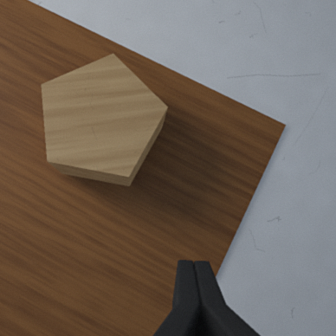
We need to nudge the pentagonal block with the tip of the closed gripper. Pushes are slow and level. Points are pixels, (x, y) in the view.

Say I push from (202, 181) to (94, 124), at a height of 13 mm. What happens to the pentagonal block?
It slides along with almost no turn.
